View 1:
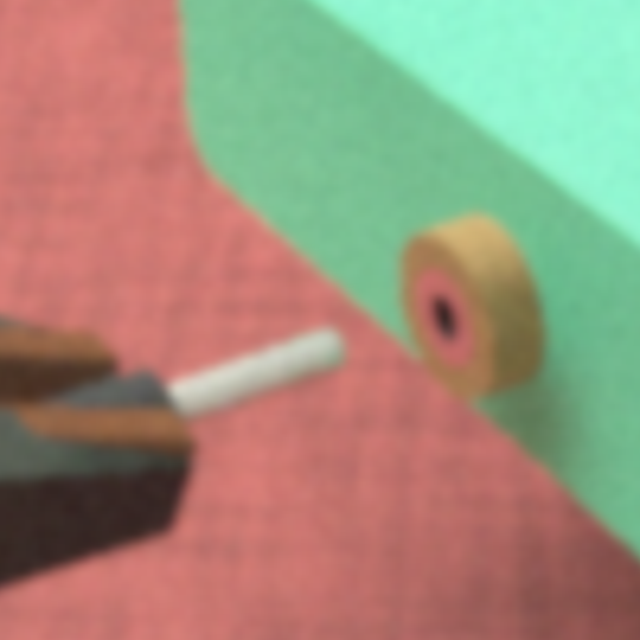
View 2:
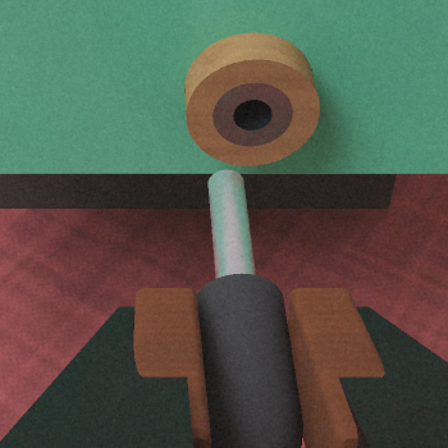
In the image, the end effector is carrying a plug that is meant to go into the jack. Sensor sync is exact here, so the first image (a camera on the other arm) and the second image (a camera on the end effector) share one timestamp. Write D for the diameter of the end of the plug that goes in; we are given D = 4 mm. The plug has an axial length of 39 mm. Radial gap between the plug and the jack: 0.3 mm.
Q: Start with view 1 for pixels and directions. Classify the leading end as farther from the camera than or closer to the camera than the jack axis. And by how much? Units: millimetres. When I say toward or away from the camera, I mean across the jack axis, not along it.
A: Farther, 4 mm

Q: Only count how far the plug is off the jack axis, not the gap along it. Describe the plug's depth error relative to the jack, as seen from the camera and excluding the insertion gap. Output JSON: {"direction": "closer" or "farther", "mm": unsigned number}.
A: {"direction": "farther", "mm": 4}

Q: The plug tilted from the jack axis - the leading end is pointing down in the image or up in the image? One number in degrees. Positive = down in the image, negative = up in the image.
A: -0.6

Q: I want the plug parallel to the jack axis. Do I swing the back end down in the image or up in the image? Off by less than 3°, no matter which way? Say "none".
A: none

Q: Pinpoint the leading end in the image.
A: [338, 349]

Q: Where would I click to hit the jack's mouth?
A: [445, 318]

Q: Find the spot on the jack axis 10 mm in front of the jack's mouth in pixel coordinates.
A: [349, 351]

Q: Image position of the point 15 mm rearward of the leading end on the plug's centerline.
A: [191, 402]

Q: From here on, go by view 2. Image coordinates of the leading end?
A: [225, 179]

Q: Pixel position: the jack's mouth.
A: [252, 115]

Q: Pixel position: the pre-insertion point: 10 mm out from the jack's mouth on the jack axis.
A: [260, 170]

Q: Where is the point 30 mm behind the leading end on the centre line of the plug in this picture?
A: [250, 411]

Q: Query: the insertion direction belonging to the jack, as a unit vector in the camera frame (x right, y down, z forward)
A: [0.00, -0.64, 0.77]

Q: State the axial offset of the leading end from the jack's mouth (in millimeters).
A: 9 mm

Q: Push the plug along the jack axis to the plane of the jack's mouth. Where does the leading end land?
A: [220, 129]

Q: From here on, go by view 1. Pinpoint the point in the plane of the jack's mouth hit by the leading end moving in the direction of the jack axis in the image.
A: [423, 319]
